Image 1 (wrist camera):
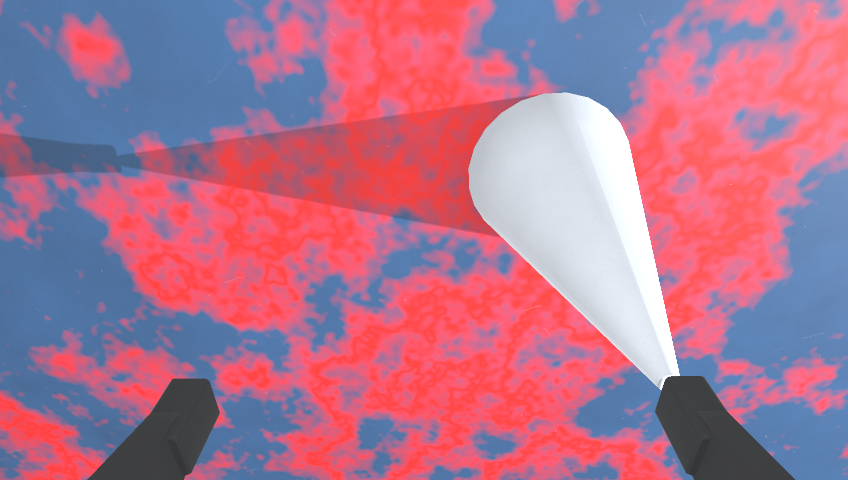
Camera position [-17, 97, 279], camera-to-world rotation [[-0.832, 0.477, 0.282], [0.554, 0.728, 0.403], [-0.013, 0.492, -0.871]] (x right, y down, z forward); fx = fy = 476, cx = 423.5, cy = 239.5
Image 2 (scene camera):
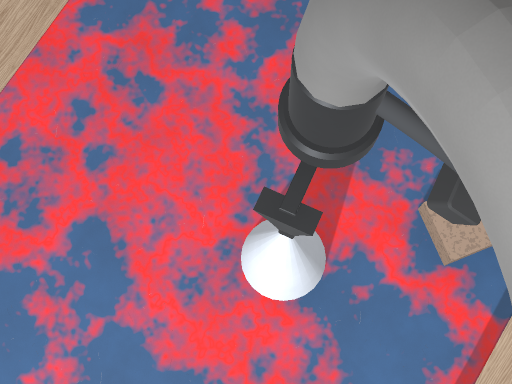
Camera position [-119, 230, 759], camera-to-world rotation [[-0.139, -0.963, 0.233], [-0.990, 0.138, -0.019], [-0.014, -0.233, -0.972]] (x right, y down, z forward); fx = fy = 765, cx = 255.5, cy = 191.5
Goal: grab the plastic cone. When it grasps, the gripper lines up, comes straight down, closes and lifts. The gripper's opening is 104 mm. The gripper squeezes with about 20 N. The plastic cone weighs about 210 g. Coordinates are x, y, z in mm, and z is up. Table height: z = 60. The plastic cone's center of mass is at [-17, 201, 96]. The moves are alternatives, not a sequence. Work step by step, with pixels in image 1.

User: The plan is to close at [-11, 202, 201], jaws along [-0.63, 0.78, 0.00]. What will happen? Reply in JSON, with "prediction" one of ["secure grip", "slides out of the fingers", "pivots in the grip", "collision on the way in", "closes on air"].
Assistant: Open fingertips: [444, 364] and [838, 460]
Their height above the table: 141 mm
Way in: clear.
Between the pads: nothing. They close 6 mm short of it.
Answer: {"prediction": "closes on air"}

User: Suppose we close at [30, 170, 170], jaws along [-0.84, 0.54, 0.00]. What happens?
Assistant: Open fingertips: [255, 318] and [616, 315]
Their height above the table: 110 mm
Way in: a finger hits the plastic cone at [674, 373].
Answer: A finger hits the plastic cone on the way in.
